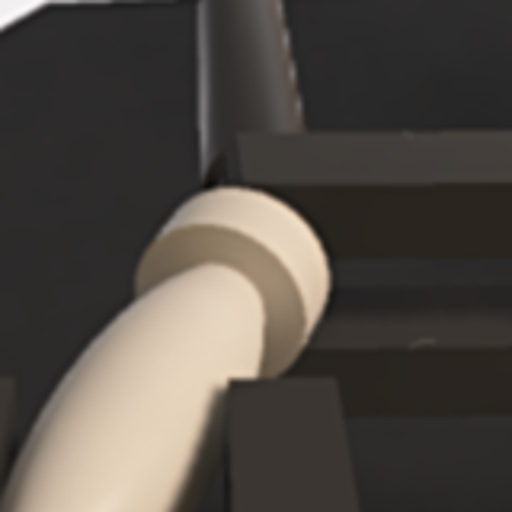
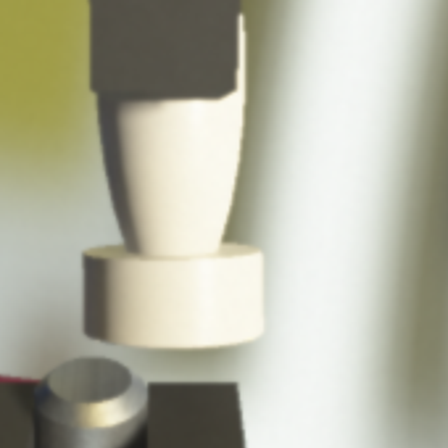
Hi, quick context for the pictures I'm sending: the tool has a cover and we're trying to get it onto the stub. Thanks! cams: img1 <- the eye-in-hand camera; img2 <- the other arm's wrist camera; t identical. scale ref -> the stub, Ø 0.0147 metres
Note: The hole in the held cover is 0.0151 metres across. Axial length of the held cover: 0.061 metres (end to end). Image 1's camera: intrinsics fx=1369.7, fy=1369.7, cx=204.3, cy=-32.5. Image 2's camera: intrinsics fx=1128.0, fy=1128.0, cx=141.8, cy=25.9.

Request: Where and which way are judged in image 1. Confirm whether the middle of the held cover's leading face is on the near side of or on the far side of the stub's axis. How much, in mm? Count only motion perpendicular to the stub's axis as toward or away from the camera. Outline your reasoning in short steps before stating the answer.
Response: Image 1: leading end at (245, 266), stub at (273, 317)
Image 2: leading end at (172, 331), stub at (90, 379)
Let g be the gap along the axis, d the offset away from image 1's camera, and s the offset to the right in image 1
s ≈ -3.2 mm
In image 1 it looks -7.1 mm out along the axis: 0.53 g + 0.85 d + 0.01 s = -7.1
In image 2 it looks 5.6 mm out along the axis: 0.84 g - 0.03 d - 0.54 s = 5.6
Solving: g = 4.2 mm, d = -10.9 mm
=> 10.9 mm to the near side
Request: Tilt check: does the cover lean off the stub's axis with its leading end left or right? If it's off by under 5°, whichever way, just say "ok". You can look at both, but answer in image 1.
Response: Right
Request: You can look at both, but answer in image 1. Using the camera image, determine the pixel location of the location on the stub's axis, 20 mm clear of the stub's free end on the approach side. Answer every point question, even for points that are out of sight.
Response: (282, 403)
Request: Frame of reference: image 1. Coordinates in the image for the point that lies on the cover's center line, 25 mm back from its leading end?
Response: (178, 368)
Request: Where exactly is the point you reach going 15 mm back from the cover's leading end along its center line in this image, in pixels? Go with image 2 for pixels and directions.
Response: (171, 215)
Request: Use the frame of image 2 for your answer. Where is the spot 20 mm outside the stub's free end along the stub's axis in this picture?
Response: (88, 235)
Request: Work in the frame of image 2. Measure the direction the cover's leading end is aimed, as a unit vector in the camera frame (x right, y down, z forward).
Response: [0.01, 1.00, -0.10]
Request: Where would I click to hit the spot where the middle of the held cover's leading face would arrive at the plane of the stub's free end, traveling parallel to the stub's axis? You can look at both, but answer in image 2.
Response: (172, 360)
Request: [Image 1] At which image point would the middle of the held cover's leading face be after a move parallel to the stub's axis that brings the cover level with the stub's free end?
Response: (243, 251)
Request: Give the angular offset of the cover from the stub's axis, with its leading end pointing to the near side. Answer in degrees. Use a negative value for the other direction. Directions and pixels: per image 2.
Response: 21
